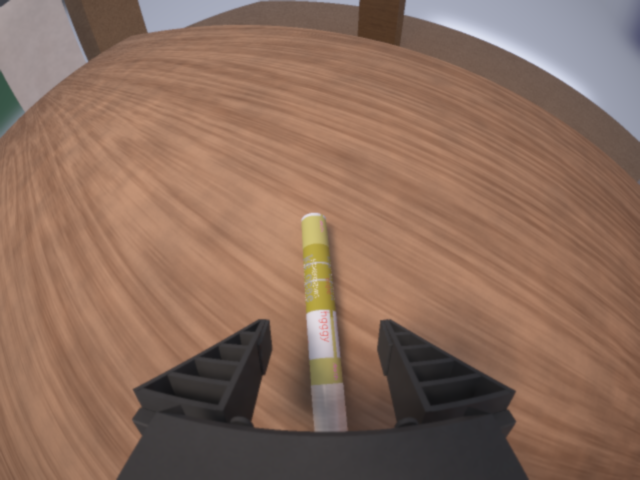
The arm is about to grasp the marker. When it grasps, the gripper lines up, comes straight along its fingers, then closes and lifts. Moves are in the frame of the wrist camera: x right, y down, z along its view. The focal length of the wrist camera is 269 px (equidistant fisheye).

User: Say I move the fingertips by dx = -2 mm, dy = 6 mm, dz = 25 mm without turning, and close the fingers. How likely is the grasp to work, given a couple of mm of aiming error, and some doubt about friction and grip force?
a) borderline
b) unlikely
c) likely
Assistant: a

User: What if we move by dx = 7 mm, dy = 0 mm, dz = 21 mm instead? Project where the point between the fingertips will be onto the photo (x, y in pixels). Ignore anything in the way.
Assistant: (338, 321)

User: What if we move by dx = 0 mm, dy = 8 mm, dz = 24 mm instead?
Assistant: (323, 334)

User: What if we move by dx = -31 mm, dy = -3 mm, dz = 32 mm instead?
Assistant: (264, 307)

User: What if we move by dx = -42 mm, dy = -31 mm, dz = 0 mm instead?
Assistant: (222, 260)

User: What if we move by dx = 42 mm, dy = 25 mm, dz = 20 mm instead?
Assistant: (404, 364)

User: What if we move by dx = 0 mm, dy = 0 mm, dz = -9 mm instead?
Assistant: (325, 344)

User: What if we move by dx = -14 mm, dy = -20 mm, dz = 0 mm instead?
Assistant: (289, 287)
